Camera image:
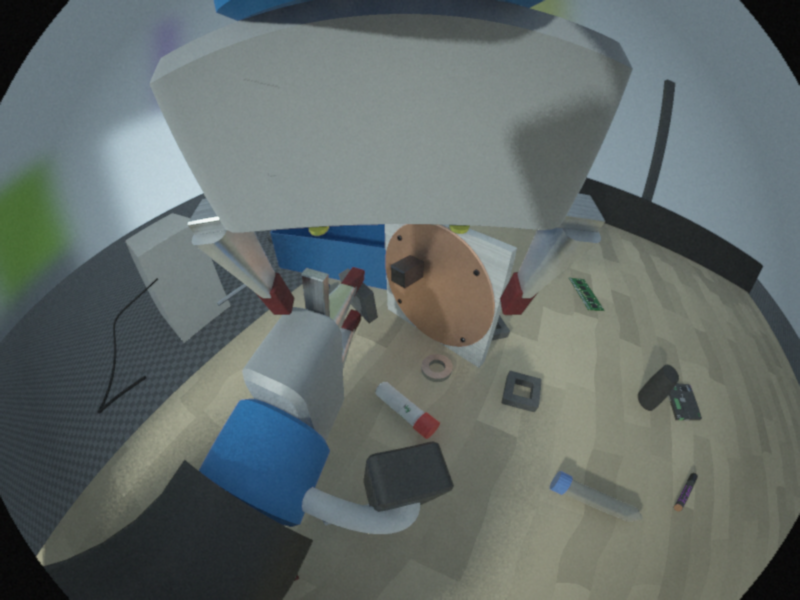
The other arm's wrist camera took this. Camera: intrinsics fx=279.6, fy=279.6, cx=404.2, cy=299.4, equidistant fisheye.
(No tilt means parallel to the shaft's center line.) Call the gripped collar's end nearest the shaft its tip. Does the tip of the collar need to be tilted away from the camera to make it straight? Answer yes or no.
yes
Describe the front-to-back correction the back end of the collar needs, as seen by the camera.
Leaning toward the camera
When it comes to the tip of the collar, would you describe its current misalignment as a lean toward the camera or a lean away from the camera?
Toward
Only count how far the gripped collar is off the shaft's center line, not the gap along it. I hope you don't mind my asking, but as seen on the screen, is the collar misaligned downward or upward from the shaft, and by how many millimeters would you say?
Upward, 2.4 mm
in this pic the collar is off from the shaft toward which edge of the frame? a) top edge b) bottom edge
a
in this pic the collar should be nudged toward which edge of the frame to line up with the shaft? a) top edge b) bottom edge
b
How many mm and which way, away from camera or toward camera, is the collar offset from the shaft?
2.7 mm away from the camera.
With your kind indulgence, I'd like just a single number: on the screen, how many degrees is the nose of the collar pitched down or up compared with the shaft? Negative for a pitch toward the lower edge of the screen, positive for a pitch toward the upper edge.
+4°
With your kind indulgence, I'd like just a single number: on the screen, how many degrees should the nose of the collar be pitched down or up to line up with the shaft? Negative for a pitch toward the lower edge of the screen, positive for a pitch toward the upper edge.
-4°
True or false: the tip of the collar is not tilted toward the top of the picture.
False
